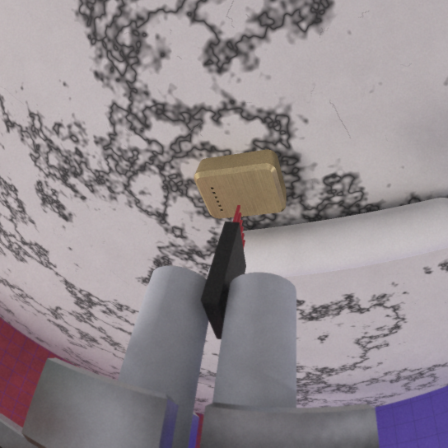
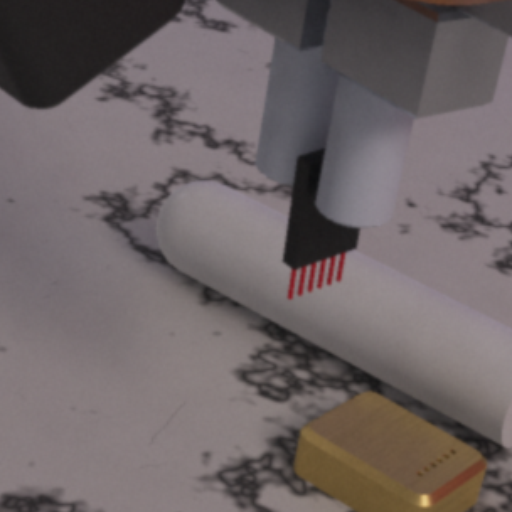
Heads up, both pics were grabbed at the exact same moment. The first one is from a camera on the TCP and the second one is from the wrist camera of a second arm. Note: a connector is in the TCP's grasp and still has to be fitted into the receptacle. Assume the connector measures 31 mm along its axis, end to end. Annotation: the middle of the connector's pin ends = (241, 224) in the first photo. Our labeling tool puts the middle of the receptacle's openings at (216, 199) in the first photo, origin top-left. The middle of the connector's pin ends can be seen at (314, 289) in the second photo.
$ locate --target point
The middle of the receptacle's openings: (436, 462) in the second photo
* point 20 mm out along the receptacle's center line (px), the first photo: (207, 233)
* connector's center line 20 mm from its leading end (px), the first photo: (226, 282)
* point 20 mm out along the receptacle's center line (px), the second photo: (457, 386)
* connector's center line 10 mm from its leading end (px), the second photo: (321, 246)
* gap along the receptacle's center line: 39.7 mm
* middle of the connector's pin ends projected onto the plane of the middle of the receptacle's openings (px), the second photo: (283, 451)
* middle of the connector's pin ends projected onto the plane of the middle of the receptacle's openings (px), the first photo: (256, 146)

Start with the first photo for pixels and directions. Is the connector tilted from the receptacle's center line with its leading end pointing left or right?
right

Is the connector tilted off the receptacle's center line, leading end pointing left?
no

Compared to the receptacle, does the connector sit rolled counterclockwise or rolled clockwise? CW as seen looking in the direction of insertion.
clockwise

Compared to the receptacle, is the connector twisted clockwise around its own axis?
yes

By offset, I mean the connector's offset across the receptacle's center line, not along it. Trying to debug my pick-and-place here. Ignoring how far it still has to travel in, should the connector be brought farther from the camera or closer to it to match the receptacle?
Farther

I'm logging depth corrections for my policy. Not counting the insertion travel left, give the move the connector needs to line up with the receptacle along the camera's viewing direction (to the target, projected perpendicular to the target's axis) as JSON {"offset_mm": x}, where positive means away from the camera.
{"offset_mm": 32.3}

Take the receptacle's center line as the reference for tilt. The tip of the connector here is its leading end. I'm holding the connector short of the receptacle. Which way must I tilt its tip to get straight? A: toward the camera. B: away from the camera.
A

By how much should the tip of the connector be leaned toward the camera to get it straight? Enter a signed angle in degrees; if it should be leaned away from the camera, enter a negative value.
3°

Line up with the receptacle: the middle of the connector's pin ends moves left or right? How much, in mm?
left, 9.9 mm
